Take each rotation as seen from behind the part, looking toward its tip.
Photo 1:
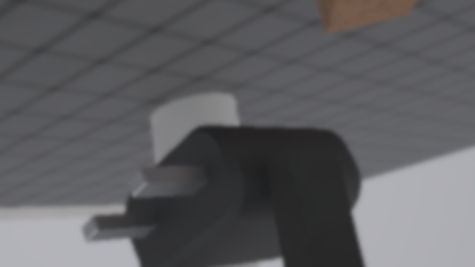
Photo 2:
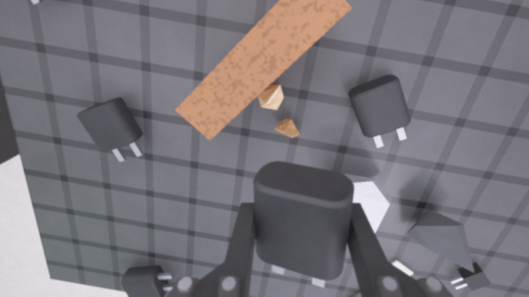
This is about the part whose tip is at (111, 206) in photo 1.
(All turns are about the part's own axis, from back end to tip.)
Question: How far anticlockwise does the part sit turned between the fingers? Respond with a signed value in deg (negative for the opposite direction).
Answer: -18
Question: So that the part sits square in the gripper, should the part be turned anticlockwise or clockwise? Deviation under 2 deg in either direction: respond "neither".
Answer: Anticlockwise
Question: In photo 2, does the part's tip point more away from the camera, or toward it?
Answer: Away
